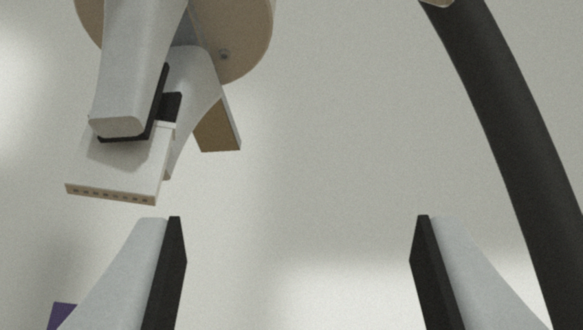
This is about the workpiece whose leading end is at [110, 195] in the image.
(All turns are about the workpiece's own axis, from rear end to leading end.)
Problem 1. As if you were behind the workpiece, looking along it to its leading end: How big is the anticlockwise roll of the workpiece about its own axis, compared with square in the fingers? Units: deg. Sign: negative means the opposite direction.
+19

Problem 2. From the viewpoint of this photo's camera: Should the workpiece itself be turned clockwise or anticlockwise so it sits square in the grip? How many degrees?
Anticlockwise, 19 deg

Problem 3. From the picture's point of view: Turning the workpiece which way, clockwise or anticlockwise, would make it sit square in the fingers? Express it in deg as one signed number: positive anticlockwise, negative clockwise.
+19

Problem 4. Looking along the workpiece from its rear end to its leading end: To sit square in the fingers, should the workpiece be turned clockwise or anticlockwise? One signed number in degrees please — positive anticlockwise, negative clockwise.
-19
